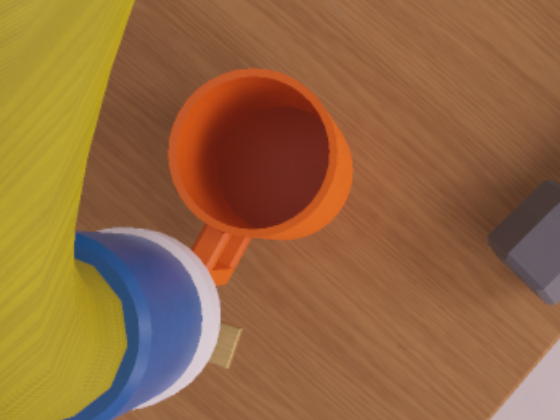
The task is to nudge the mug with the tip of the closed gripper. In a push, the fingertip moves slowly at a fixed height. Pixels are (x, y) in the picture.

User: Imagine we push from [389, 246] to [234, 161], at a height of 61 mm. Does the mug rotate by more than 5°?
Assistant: No

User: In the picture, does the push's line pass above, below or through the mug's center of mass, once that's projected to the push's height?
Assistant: Through it

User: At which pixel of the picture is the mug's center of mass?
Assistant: [265, 174]
